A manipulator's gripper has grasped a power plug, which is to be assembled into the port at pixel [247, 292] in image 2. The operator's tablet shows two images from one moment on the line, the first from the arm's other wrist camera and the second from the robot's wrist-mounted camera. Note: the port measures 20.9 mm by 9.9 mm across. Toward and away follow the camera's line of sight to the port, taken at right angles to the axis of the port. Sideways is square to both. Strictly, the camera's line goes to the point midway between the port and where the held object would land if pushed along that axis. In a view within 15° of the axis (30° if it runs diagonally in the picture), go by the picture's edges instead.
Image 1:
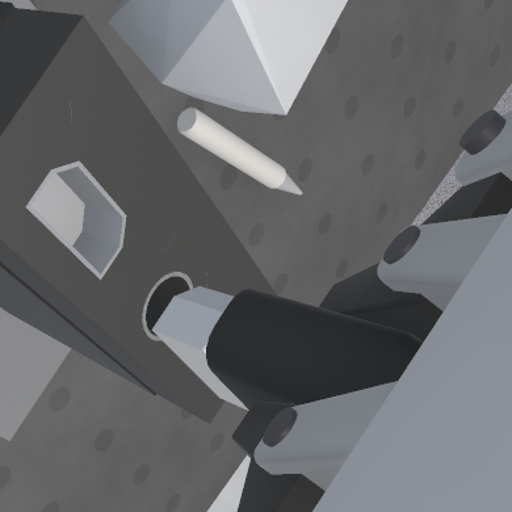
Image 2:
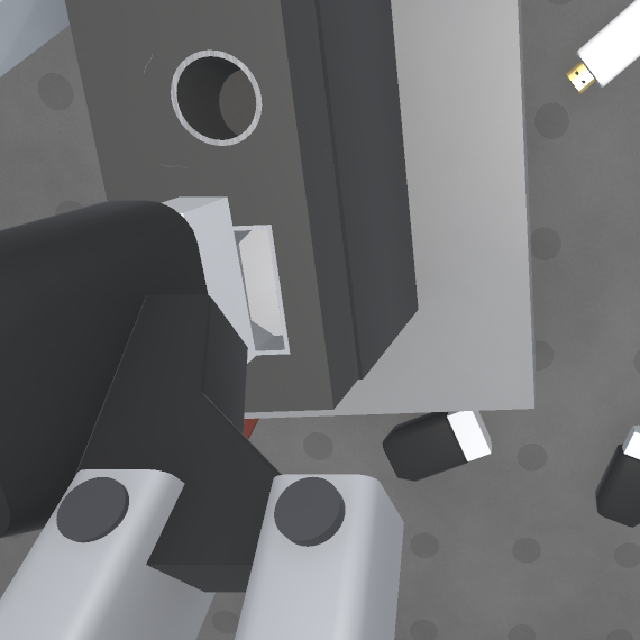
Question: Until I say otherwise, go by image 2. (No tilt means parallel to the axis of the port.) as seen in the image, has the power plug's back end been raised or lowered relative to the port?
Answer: it's been lowered.
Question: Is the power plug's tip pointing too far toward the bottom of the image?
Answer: No
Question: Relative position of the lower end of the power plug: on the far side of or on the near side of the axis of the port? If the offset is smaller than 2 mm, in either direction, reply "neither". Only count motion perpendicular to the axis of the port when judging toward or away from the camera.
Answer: near side
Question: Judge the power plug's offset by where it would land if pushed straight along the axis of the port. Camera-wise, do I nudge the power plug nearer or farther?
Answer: farther
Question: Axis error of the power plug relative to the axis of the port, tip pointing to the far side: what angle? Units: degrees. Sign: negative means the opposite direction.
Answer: -4
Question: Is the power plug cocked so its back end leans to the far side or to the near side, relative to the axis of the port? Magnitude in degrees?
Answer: far side, 4°
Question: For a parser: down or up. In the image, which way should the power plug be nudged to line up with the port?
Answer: down
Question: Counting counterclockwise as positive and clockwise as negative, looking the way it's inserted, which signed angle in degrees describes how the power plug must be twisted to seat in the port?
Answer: 2°
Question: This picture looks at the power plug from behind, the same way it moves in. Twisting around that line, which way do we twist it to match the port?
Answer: Counterclockwise.
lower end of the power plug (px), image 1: (204, 339)
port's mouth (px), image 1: (84, 217)
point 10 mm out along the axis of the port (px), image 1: (126, 233)
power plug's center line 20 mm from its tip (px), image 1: (317, 381)
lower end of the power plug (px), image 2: (205, 279)
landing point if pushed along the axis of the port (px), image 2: (290, 248)
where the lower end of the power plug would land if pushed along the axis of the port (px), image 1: (80, 280)
